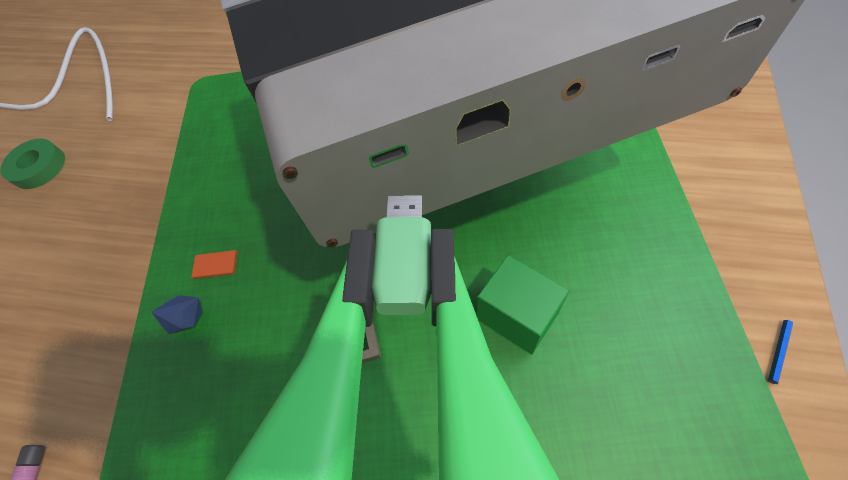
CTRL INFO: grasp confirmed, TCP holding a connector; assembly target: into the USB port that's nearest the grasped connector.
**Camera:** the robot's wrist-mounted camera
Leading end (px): (405, 199)
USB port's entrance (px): (389, 155)
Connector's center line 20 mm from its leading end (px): (403, 244)
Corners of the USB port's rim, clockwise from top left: (371, 157), (404, 145), (406, 154), (374, 166)
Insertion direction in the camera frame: [-0.35, -0.81, 0.46]
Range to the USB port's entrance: 16.5 cm
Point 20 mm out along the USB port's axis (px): (407, 197)
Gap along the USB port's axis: 16.4 mm
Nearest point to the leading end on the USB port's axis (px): (404, 189)
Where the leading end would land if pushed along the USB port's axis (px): (390, 166)

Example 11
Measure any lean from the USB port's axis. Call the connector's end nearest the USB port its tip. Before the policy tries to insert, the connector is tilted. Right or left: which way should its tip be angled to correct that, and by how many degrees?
Left, 18 degrees

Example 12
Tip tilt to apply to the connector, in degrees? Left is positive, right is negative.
+18°

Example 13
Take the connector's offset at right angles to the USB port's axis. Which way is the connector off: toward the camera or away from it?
Away from the camera, 5.6 mm.

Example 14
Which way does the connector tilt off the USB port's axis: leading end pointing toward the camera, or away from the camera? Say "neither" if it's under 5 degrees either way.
Away

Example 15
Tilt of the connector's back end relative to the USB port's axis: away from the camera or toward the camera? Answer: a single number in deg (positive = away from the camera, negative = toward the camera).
-12

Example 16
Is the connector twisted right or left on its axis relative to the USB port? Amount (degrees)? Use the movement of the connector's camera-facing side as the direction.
7 degrees right

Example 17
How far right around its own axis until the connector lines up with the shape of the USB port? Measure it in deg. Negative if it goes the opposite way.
-7

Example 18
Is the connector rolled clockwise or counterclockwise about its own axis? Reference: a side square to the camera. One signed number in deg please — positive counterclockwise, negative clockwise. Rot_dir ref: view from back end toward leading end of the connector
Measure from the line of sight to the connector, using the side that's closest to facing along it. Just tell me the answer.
4
